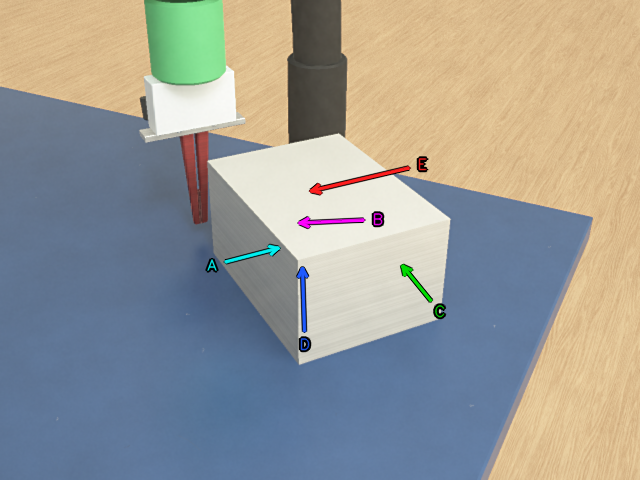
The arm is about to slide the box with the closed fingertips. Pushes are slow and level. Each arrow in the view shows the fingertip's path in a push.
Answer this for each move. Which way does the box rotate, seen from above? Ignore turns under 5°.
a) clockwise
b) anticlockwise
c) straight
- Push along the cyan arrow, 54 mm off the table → c
